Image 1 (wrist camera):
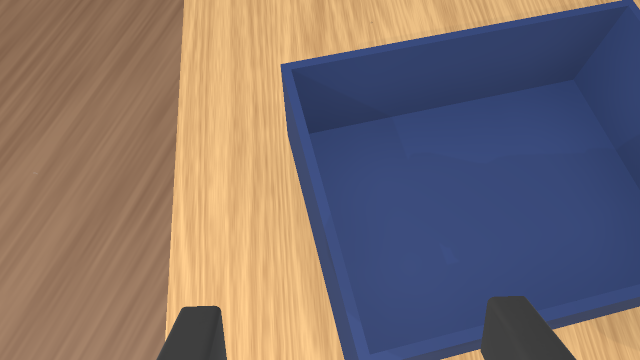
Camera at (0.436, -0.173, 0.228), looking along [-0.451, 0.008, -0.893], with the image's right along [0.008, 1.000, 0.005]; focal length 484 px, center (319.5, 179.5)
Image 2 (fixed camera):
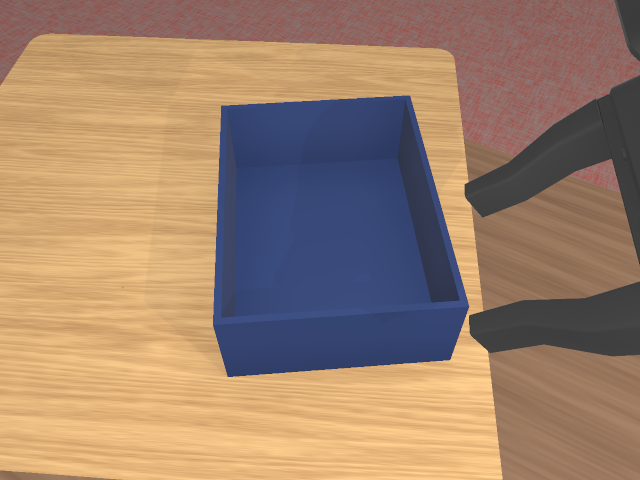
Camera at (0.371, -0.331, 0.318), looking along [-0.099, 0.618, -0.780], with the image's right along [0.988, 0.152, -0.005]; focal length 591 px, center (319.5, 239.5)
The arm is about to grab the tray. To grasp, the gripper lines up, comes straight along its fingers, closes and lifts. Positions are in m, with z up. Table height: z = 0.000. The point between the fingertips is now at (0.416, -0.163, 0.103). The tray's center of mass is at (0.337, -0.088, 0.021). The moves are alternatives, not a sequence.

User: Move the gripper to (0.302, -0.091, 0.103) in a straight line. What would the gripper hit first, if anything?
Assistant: Nothing

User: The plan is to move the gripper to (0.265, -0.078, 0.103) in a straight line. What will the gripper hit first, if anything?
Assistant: Nothing

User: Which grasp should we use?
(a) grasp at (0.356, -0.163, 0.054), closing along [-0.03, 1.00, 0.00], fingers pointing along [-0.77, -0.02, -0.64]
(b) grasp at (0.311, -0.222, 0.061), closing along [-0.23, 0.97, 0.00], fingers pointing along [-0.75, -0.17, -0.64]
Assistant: (a)

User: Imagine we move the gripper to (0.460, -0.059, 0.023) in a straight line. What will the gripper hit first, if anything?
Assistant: Nothing

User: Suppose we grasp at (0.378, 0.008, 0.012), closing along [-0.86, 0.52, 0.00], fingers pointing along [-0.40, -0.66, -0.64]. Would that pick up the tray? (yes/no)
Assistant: no
